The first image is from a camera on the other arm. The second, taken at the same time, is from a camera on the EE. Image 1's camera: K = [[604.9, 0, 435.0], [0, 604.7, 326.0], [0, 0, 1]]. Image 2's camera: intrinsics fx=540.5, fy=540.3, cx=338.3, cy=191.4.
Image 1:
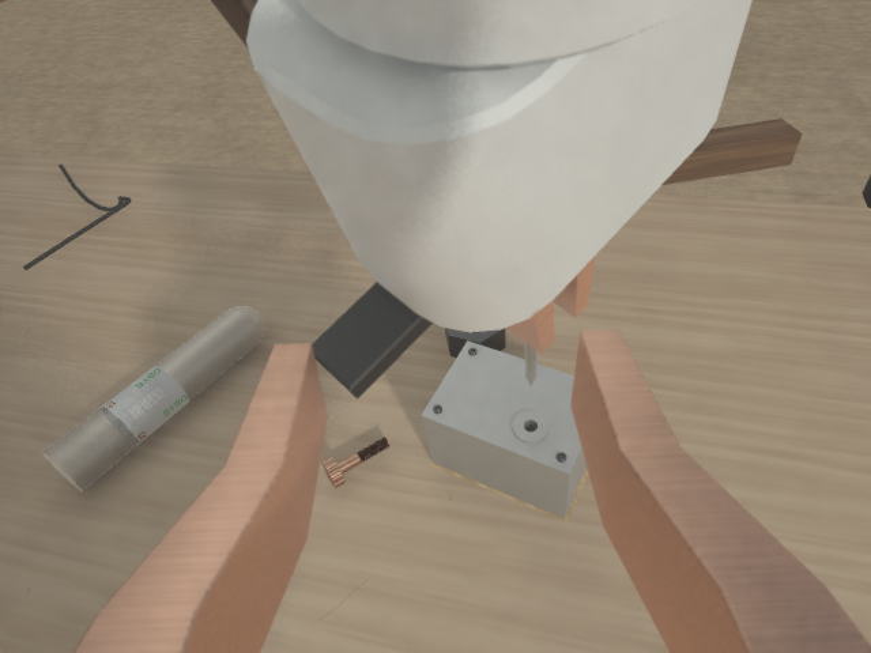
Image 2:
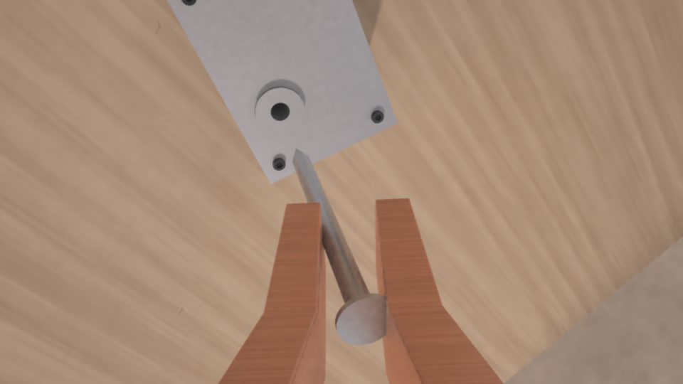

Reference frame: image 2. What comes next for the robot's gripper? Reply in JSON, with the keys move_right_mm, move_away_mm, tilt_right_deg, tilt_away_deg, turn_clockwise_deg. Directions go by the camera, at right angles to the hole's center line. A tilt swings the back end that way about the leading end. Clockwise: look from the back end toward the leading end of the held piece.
{"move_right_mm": -0.3, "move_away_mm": 0.1, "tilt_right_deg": 0, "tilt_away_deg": 0, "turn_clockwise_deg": 0}
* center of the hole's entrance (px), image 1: (530, 425)
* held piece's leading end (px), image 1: (531, 385)
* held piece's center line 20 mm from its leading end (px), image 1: (531, 352)
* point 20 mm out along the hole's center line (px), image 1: (530, 398)
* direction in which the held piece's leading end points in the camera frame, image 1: [0.11, 0.66, 0.74]
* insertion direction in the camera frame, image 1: [0.11, 0.66, 0.74]
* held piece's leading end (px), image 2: (296, 149)
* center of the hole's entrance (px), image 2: (280, 111)
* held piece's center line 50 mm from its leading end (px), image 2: (343, 265)
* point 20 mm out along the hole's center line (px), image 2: (290, 138)
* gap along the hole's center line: 28 mm
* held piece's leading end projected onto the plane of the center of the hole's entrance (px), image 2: (281, 111)
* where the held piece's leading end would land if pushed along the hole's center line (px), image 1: (530, 425)
